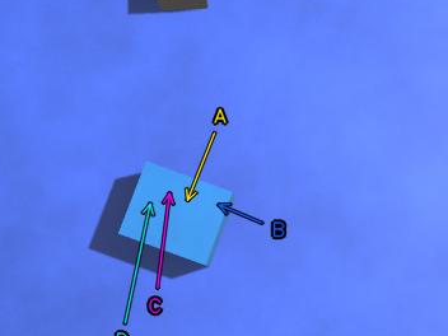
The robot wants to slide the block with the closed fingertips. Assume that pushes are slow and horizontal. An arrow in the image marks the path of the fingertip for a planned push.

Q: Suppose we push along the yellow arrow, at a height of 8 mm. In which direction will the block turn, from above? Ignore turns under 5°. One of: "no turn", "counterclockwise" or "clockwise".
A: no turn
